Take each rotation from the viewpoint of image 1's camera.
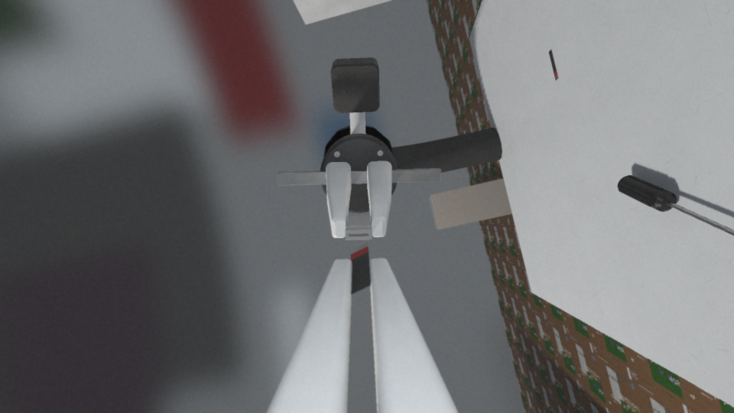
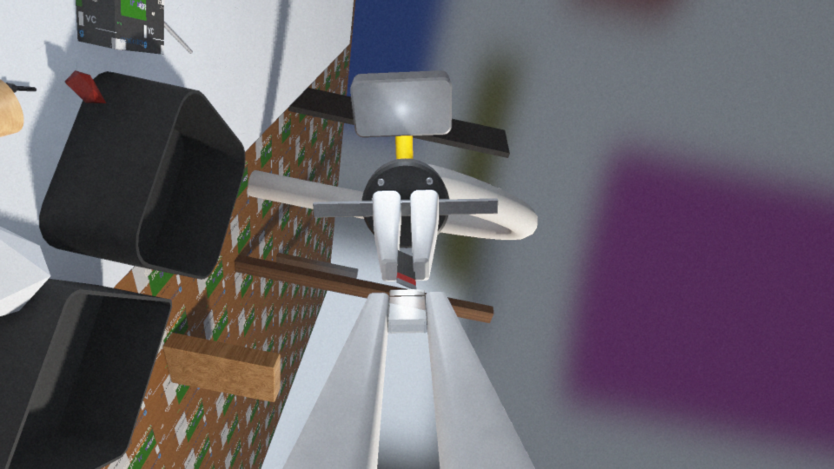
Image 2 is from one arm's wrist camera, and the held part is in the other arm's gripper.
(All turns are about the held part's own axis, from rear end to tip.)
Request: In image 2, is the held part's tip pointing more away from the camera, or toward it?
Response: toward
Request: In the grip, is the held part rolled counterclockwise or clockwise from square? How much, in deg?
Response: 26 degrees counterclockwise
